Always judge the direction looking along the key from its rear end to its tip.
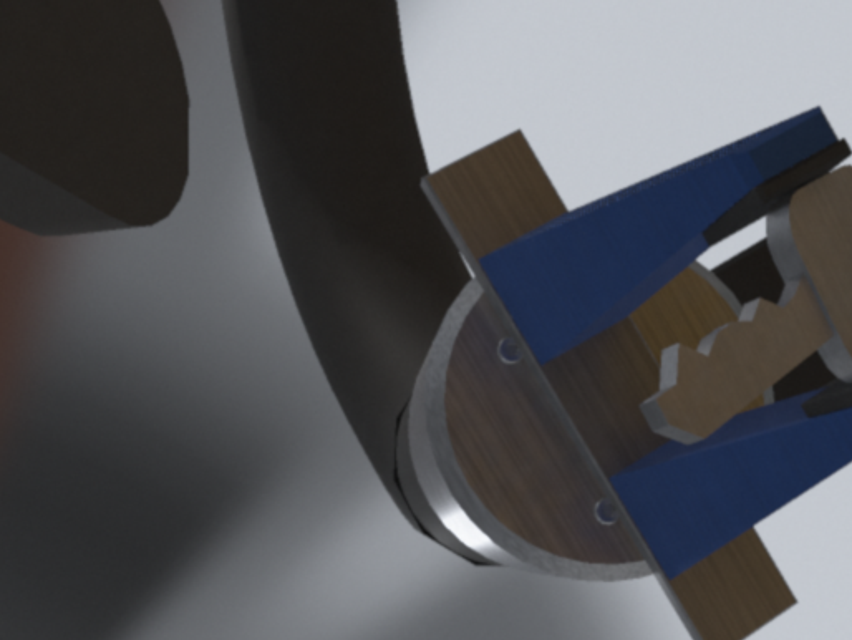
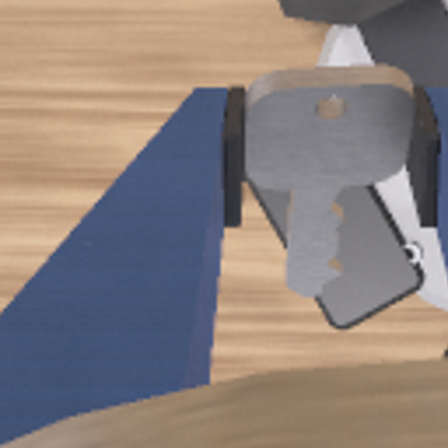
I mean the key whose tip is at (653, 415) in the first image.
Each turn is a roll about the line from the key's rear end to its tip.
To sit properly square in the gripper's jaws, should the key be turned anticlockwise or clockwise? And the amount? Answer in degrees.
clockwise, 5.4°
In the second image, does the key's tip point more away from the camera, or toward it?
away
